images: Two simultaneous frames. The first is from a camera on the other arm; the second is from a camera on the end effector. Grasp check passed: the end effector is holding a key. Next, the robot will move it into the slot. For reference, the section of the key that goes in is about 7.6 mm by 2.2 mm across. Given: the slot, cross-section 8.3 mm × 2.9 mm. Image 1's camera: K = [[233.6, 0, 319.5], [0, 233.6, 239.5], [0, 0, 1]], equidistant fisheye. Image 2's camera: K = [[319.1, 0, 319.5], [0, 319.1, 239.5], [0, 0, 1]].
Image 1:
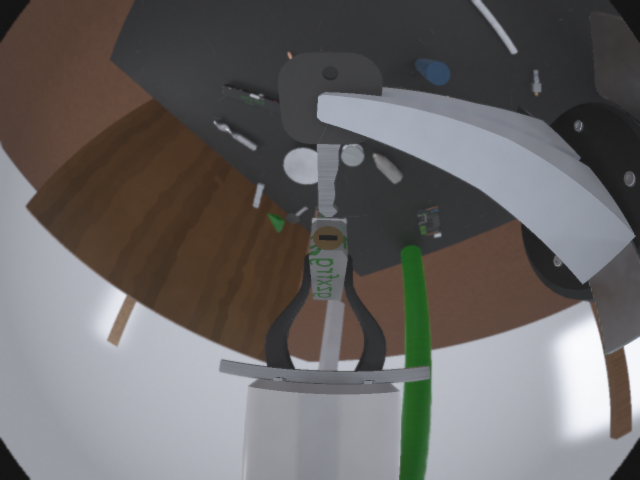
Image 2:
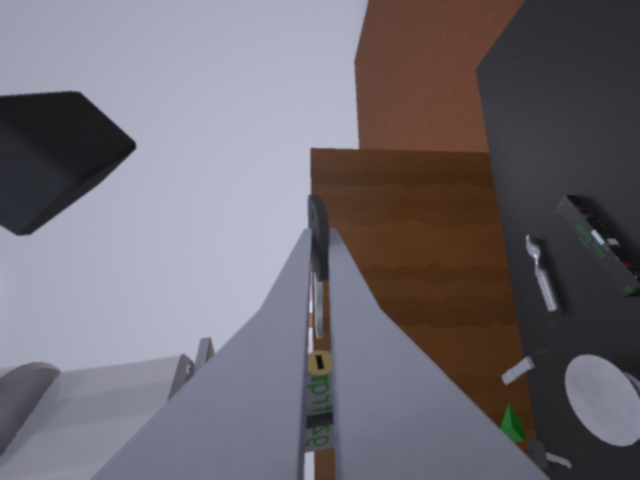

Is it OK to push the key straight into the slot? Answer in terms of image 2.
Yes. It's lined up and straight, so push it straight in.
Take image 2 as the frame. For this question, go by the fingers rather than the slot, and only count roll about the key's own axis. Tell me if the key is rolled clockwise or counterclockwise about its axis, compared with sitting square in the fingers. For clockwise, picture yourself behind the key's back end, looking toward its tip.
counterclockwise
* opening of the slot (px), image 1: (328, 237)
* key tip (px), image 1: (328, 214)
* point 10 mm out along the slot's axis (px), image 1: (328, 222)
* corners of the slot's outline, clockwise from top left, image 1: (319, 234), (337, 235), (337, 240), (318, 240)
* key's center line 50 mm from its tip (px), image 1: (330, 87)
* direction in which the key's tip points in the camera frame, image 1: [0.01, 0.61, 0.79]
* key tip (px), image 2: (319, 336)
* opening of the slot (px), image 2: (319, 362)
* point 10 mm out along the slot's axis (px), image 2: (319, 344)
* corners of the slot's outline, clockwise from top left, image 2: (314, 355), (321, 354), (324, 369), (317, 370)
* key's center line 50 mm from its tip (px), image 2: (317, 226)
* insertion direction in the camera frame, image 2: [0.01, 0.90, 0.44]
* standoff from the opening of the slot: 15 mm
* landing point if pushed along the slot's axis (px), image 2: (319, 362)
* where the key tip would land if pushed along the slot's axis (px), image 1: (328, 237)
